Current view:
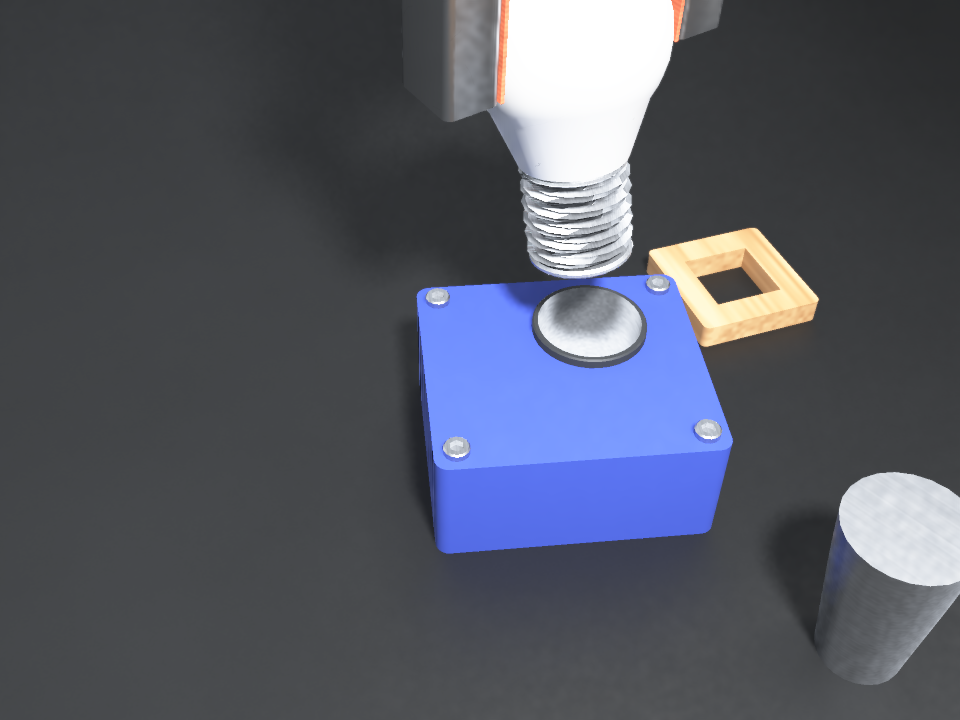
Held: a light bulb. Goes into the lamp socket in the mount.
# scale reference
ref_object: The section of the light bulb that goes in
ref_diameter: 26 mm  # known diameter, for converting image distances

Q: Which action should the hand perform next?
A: Tilt the light bulb's upper end 9° right and 7° toward the camera, pivoting on its lower end. Shift the light bulb 4.0 mm right and 2.3 mm away from the camera. Then slide it straight in.
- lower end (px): (580, 252)
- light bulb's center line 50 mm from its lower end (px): (565, 54)
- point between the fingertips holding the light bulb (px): (567, 53)
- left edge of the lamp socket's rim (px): (538, 315)
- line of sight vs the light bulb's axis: 59°
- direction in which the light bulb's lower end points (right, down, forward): [0.12, 0.80, 0.58]
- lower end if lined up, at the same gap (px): (597, 248)
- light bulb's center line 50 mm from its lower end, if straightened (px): (598, 66)
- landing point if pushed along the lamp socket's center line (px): (573, 325)
